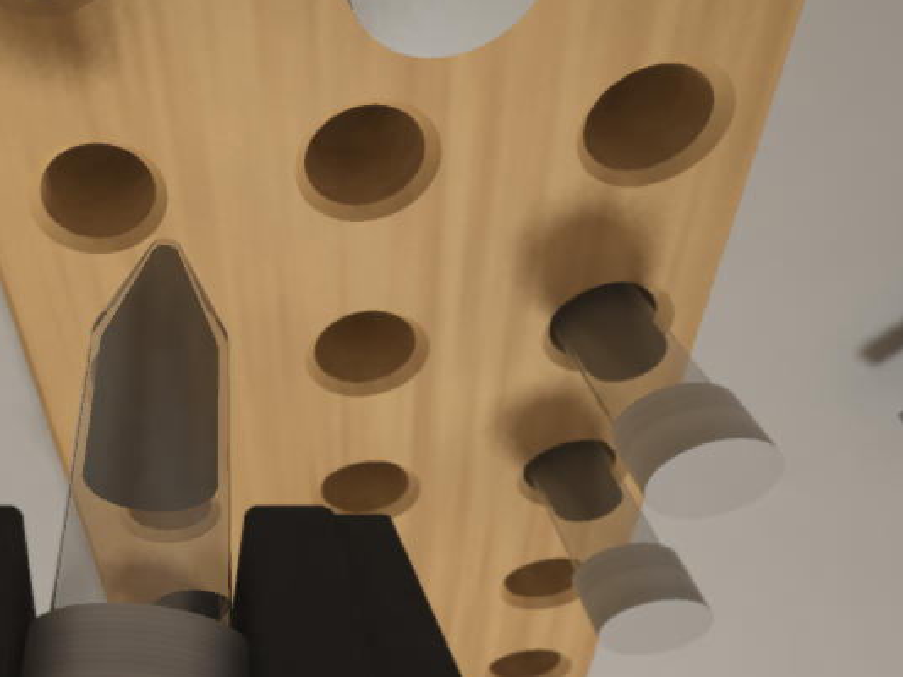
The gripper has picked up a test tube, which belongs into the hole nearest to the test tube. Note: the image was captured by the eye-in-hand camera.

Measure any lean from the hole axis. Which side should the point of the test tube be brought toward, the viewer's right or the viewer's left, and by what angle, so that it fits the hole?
The viewer's left, 5°
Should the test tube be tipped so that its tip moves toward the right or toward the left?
Its tip should move toward the left.
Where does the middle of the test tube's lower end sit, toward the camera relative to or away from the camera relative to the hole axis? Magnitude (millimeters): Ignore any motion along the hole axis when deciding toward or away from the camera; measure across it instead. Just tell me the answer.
toward, 8.2 mm
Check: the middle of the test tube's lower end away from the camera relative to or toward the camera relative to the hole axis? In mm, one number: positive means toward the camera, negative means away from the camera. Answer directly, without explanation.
8.2
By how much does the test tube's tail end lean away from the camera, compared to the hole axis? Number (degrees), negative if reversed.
9
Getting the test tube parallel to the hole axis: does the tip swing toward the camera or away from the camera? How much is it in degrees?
away, 9°
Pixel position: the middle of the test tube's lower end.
(165, 248)
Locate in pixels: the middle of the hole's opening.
(97, 199)
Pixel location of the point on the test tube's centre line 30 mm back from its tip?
(147, 522)
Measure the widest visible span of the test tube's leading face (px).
31 px
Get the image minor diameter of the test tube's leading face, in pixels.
21 px
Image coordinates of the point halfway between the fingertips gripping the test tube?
(133, 574)
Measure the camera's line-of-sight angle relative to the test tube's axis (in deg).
48°
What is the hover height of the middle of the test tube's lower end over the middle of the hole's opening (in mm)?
20.7 mm
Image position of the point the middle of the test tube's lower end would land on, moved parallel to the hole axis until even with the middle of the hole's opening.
(160, 149)
